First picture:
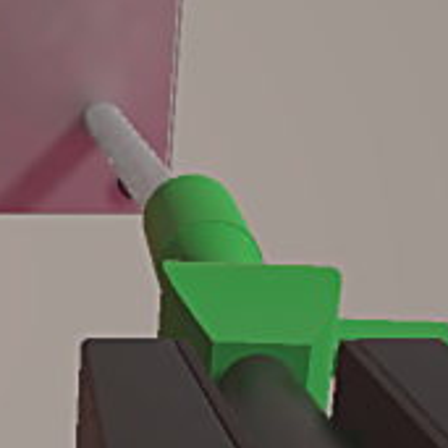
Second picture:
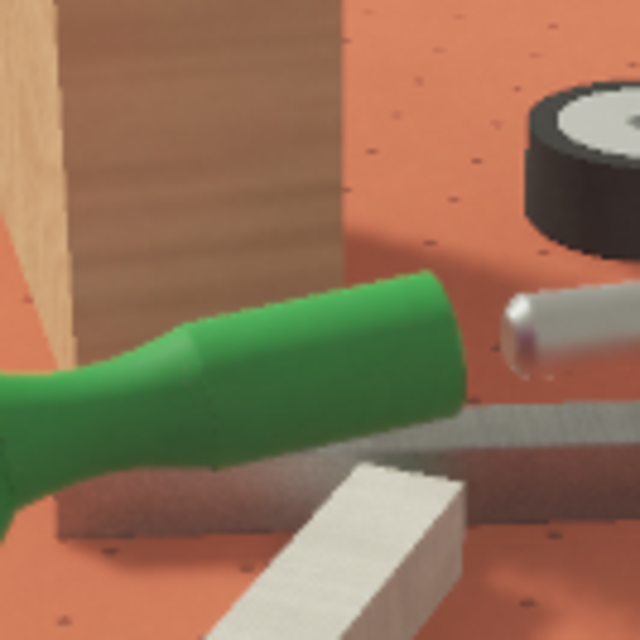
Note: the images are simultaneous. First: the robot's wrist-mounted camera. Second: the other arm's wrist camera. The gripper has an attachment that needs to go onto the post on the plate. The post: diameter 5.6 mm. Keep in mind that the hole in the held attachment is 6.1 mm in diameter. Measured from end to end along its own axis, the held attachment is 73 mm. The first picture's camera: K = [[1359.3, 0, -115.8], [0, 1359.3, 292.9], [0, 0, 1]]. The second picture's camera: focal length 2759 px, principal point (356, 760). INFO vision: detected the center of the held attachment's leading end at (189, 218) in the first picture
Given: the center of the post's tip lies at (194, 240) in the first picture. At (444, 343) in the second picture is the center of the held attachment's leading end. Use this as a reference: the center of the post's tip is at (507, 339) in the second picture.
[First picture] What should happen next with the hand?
Tilt the attachment's tail end 5.6° right, pivoting on its leading end. Move the attachment 1.5 mm right and 3.4 mm down in the image. Then guide it straight on.
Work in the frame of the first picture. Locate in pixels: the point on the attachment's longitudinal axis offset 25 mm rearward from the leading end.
(221, 297)
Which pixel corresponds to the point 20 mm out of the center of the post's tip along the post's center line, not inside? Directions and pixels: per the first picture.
(239, 300)
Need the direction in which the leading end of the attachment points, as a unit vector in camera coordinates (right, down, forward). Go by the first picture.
[0.10, -0.33, 0.94]
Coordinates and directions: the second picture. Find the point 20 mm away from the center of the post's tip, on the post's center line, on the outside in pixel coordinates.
(214, 374)
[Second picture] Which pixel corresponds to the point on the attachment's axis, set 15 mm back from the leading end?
(229, 391)
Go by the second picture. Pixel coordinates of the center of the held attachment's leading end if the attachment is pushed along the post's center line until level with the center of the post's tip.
(490, 338)
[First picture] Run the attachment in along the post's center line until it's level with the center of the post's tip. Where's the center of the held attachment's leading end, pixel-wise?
(182, 210)
